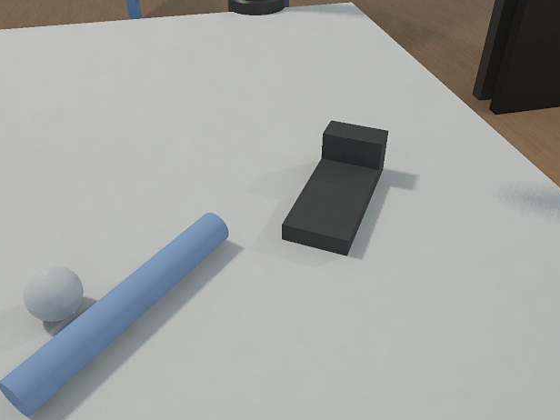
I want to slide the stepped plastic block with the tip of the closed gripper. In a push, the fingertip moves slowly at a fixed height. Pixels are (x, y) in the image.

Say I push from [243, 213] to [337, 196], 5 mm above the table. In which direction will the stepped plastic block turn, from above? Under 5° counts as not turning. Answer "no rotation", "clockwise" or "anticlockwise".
anticlockwise
